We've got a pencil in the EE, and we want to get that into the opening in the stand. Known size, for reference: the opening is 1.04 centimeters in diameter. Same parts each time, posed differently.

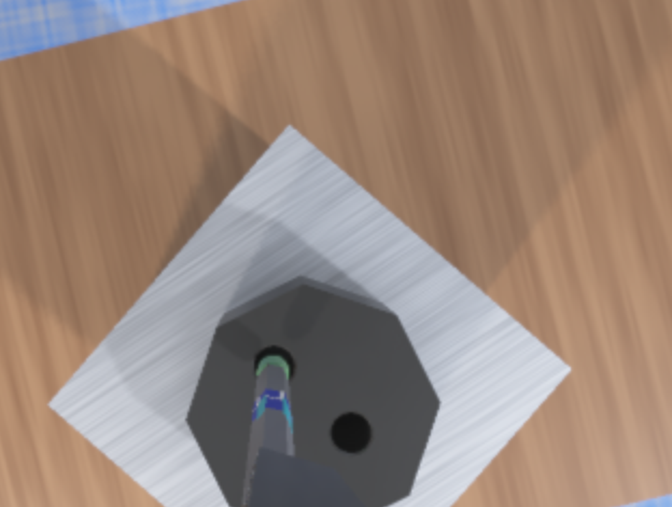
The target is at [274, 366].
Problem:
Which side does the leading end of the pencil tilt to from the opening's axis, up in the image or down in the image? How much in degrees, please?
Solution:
0 degrees
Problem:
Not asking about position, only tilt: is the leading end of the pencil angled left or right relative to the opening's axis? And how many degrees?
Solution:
0 degrees
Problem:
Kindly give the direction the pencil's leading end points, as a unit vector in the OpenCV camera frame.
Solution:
[0.02, -0.02, 1.00]

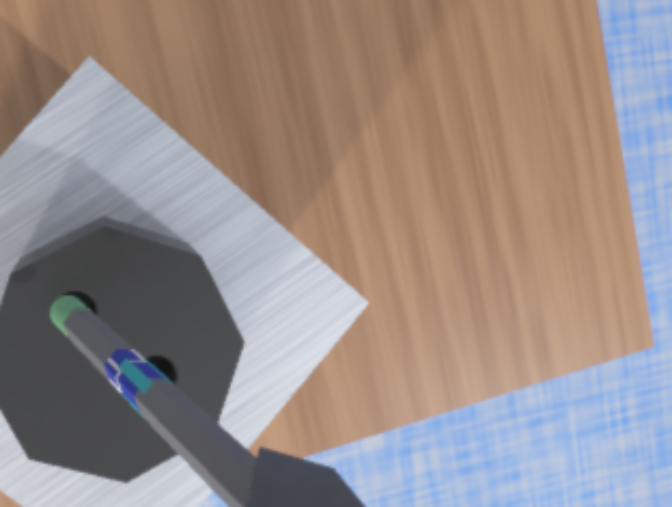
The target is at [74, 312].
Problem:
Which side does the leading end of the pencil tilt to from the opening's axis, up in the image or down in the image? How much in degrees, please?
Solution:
6 degrees up
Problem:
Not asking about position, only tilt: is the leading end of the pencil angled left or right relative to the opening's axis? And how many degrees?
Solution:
17 degrees left
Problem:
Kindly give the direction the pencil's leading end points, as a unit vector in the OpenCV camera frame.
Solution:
[-0.49, -0.19, 0.85]

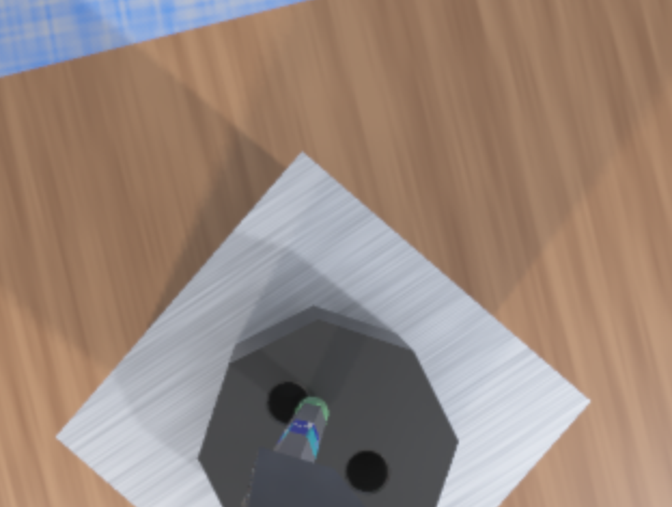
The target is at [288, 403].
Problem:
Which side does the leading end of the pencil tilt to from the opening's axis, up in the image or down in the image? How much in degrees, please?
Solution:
6 degrees down
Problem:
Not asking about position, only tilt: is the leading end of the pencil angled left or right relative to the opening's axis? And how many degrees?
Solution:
6 degrees right
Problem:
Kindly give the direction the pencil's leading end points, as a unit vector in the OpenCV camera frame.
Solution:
[0.12, 0.09, 0.99]

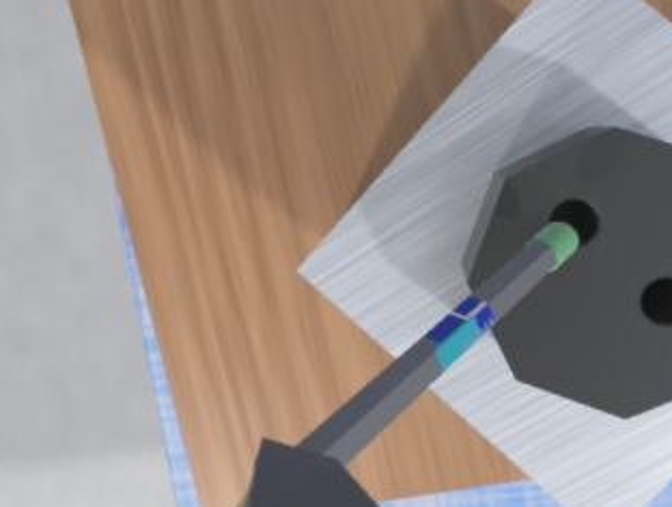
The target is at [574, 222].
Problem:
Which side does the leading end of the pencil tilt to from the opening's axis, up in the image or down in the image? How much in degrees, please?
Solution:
16 degrees up
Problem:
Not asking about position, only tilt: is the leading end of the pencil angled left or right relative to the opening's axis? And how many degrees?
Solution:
30 degrees right
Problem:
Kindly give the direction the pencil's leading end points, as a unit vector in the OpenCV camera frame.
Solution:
[0.65, -0.36, 0.67]

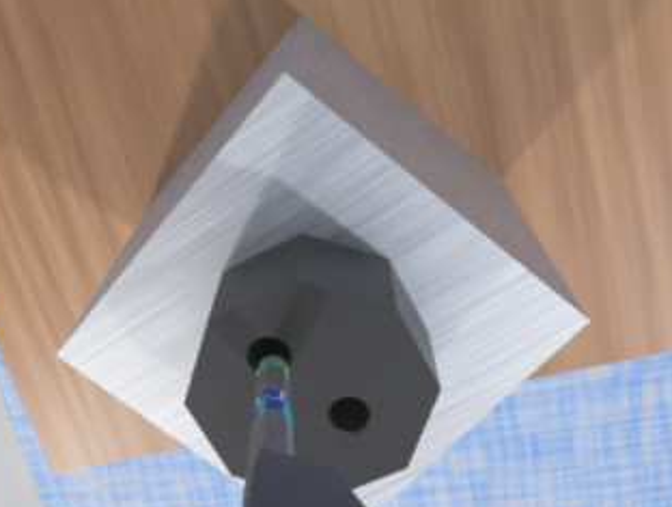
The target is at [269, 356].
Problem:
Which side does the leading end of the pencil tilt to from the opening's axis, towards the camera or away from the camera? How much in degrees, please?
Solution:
20 degrees away
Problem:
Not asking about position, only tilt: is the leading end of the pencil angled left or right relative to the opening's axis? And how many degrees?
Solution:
1 degree left
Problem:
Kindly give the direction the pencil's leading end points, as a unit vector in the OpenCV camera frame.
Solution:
[0.02, -0.02, 1.00]

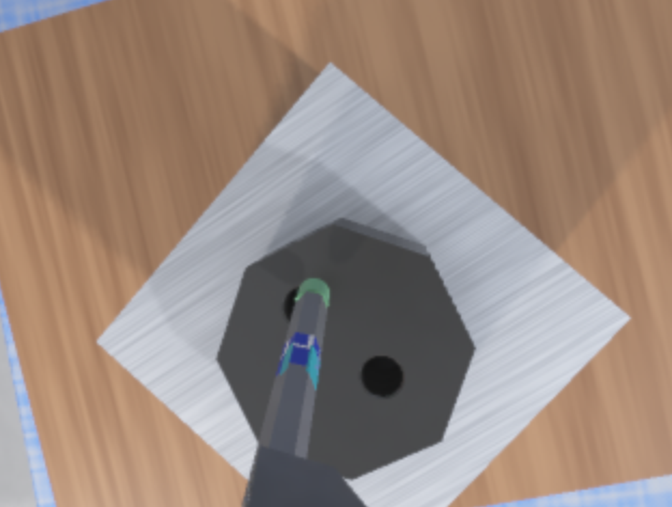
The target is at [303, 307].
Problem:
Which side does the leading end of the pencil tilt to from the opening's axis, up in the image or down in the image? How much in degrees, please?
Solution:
9 degrees up
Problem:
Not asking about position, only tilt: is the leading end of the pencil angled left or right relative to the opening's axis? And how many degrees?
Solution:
2 degrees left
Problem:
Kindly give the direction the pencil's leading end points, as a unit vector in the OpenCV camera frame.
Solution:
[0.12, -0.22, 0.97]

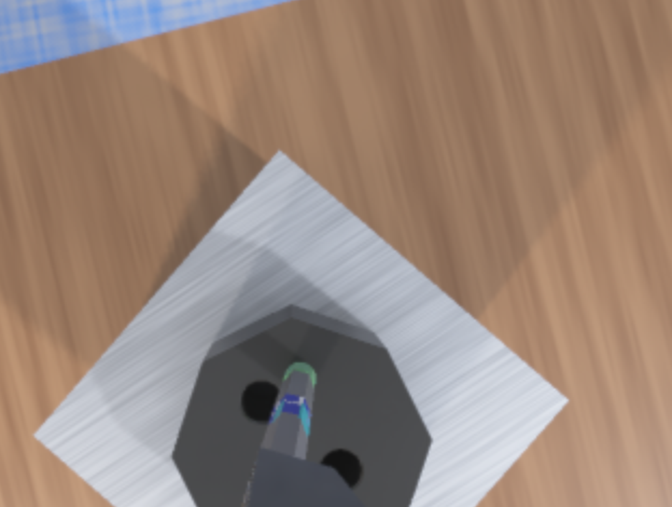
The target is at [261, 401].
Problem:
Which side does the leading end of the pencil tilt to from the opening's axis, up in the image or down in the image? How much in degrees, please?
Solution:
1 degree down
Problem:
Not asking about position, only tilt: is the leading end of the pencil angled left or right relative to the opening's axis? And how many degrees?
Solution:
4 degrees right
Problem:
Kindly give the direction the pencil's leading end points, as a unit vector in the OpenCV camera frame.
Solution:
[0.09, 0.00, 1.00]

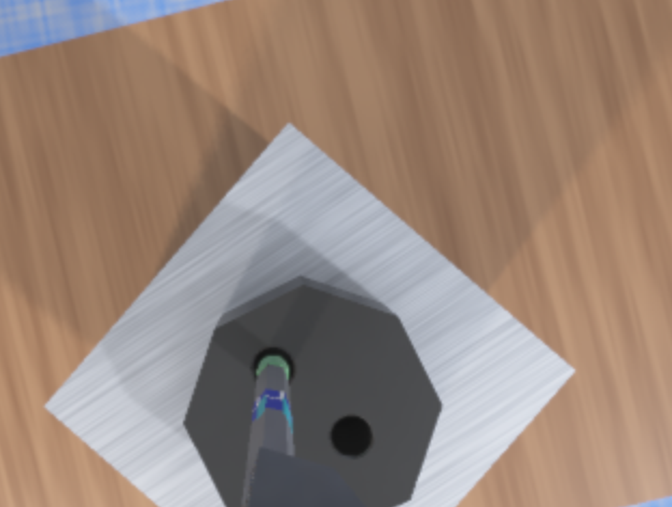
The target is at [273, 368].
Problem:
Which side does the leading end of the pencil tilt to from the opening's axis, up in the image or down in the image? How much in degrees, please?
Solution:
0 degrees
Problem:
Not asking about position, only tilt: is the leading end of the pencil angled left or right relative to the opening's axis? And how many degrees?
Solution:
0 degrees
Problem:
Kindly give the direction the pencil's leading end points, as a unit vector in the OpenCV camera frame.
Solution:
[0.02, -0.02, 1.00]
